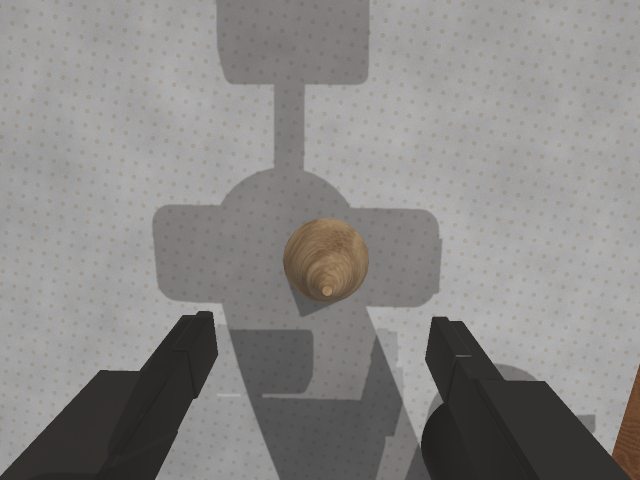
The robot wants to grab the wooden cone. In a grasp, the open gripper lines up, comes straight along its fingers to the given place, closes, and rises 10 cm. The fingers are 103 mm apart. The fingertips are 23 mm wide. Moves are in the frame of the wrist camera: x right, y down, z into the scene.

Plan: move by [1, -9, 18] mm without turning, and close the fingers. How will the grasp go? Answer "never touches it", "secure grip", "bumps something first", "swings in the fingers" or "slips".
slips

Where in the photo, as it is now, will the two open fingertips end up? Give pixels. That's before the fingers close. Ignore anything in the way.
[229, 306] and [417, 311]

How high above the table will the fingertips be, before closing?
46 mm

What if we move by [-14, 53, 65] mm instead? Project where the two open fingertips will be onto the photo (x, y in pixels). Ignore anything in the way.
[229, 379] and [375, 383]

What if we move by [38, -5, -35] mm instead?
[284, 350] and [565, 357]

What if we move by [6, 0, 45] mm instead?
[249, 311] and [410, 315]
